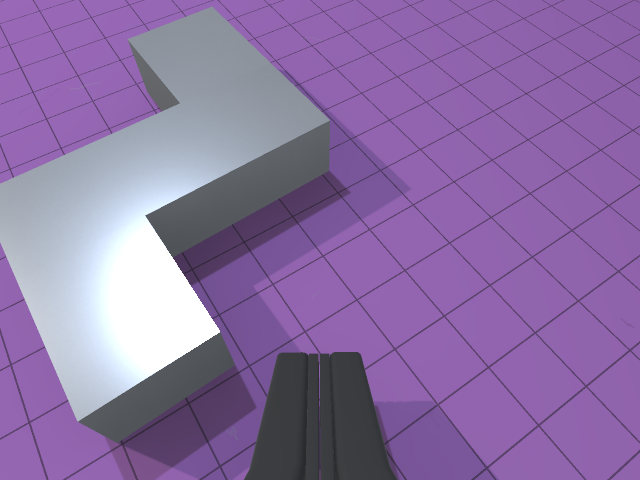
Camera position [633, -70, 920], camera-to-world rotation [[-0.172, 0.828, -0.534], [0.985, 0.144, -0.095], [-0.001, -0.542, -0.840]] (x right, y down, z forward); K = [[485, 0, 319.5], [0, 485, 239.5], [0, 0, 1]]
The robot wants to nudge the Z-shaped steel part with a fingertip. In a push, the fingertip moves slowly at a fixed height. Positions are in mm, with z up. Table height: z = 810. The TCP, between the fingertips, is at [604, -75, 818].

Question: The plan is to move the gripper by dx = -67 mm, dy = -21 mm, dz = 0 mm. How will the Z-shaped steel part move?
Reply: It slides, and turns counterclockwise by about 15° (seen from above).

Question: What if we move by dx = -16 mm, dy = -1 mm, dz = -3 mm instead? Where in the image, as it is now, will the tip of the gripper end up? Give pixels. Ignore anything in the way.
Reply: [327, 319]

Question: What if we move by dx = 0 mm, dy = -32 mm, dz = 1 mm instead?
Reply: [172, 357]
